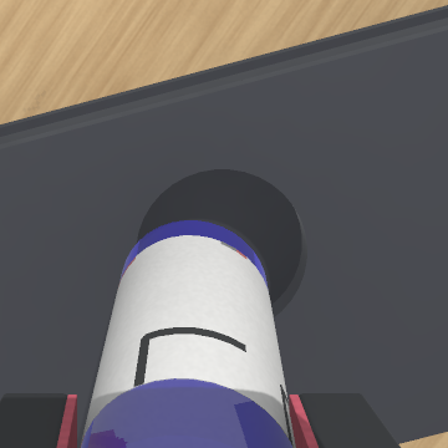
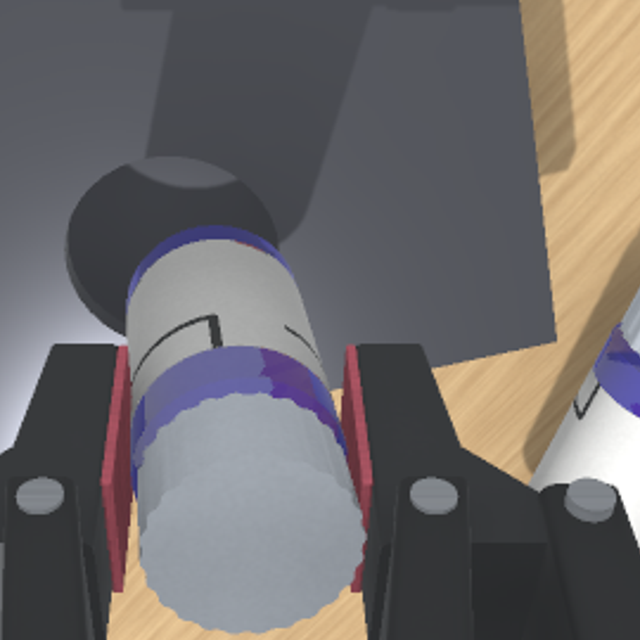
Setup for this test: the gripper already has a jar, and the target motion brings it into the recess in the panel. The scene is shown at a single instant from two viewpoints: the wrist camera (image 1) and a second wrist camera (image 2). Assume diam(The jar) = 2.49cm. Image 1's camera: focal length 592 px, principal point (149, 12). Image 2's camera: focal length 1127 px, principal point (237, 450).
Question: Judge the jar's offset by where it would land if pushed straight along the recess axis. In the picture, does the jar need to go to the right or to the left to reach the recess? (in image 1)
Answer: It needs to go to the right.
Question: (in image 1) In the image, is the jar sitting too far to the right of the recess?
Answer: No
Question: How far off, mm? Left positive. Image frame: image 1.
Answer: 6.1 mm
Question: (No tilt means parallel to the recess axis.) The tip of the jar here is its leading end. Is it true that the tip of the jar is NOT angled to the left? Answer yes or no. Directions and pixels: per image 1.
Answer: yes
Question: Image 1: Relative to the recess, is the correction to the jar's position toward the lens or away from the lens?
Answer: Away from the lens
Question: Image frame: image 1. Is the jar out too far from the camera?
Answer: No
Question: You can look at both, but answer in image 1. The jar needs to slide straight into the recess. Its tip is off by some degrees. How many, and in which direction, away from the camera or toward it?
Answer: 3 degrees, toward the camera.
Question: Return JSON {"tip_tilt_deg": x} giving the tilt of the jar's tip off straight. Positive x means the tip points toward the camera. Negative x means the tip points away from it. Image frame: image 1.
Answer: {"tip_tilt_deg": 3}
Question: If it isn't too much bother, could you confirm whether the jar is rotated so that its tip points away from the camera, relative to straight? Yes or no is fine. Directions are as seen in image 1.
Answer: No
